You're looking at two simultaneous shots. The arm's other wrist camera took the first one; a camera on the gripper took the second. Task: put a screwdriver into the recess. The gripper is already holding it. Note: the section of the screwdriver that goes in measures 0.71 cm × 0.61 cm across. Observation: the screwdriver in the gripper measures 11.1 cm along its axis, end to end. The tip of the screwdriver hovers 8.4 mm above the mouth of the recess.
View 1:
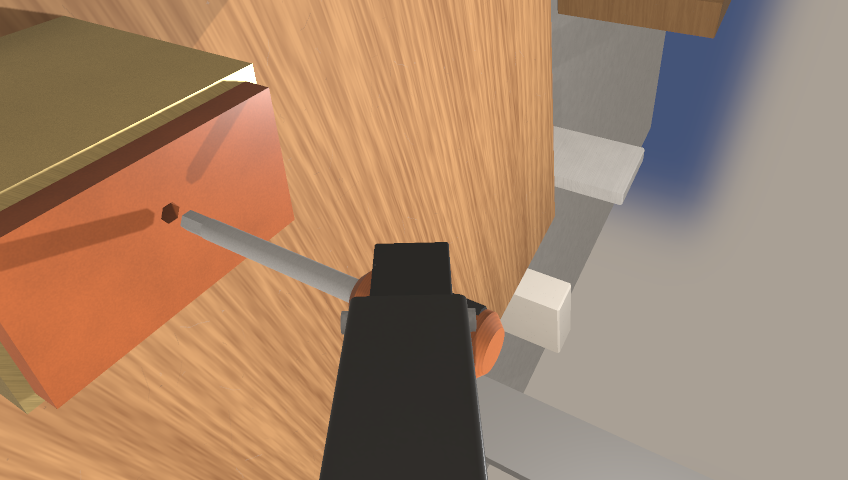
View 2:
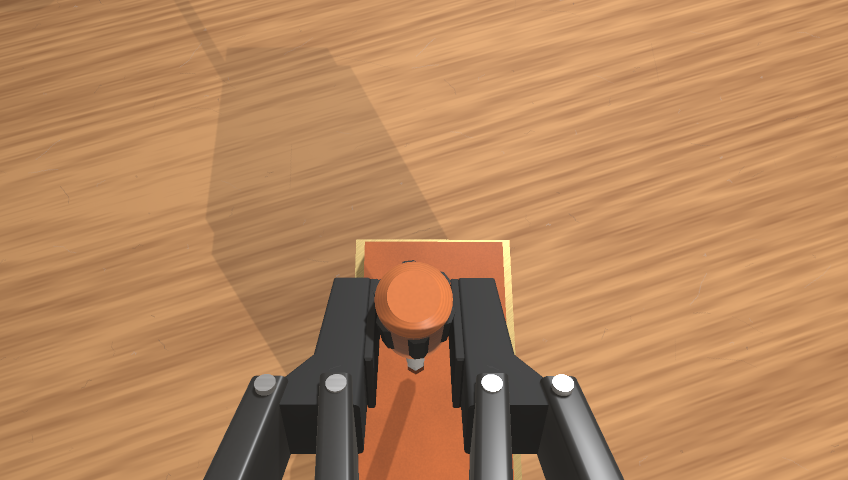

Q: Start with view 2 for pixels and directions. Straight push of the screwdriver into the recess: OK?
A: Yes. It's lined up and straight, so push it straight in.
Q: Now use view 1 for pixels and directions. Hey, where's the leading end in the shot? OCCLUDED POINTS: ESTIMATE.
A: [188, 219]
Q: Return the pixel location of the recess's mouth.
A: [170, 212]
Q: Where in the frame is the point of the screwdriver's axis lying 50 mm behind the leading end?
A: [305, 270]
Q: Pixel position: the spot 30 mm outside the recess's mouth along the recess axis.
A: [235, 241]
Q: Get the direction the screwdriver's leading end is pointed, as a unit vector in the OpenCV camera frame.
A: [-0.85, -0.30, 0.44]
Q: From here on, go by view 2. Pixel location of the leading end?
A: [415, 361]
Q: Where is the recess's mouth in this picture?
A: [415, 365]
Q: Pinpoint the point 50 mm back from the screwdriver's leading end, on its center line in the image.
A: [414, 340]
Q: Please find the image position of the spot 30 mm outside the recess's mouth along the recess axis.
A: [416, 354]
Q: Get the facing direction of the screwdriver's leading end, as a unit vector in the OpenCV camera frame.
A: [0.00, 0.33, 0.94]
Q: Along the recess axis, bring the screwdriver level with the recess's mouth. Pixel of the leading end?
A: [415, 364]
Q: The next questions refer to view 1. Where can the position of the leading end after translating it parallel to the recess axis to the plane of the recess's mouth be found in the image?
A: [170, 212]
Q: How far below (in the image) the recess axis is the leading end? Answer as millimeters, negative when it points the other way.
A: -0.2
